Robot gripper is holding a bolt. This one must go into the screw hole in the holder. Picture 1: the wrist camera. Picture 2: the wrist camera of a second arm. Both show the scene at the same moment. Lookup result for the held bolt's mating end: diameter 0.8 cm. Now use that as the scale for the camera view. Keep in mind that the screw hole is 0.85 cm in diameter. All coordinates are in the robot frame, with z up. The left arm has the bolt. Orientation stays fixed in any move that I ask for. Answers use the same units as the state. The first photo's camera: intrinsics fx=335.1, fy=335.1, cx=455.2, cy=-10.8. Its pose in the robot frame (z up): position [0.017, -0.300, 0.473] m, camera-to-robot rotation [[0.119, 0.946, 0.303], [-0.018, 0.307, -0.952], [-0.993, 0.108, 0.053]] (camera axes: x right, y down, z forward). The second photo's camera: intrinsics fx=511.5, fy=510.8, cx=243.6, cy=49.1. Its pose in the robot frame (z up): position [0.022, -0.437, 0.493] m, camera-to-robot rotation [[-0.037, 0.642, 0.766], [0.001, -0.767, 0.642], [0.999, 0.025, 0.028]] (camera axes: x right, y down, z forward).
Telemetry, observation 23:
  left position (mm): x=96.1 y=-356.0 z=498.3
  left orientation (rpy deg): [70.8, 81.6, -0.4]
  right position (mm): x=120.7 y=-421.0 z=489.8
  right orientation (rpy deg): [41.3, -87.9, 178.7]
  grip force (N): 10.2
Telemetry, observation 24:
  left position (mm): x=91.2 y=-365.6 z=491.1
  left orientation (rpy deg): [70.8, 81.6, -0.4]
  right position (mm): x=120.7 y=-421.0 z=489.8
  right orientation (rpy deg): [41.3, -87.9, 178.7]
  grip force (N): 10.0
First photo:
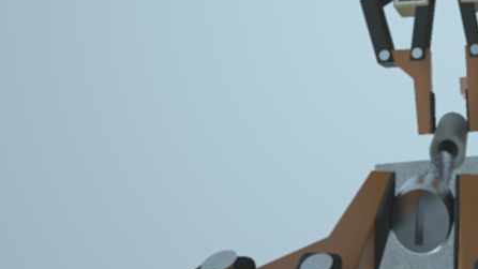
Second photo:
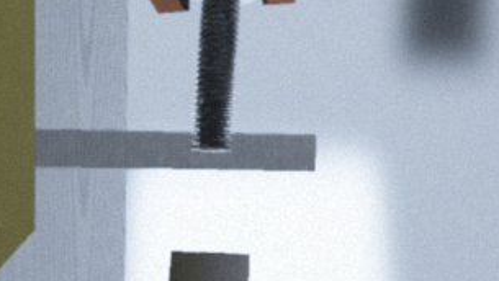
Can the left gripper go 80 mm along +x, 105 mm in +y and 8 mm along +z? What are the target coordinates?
x=171.2 y=-260.6 z=499.1
